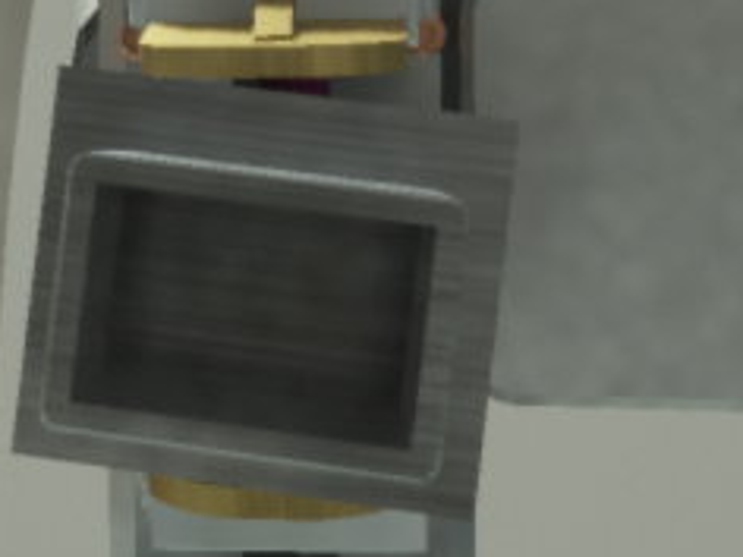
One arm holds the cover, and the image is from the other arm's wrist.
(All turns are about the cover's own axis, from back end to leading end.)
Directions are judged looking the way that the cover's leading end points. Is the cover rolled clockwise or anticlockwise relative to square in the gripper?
Anticlockwise

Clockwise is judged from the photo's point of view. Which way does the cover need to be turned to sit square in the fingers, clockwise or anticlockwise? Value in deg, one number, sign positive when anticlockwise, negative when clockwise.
+8

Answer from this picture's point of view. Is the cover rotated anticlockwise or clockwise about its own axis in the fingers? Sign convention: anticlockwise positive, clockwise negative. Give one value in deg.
-8

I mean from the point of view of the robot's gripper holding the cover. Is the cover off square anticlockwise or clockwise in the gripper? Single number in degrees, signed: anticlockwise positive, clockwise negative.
+8
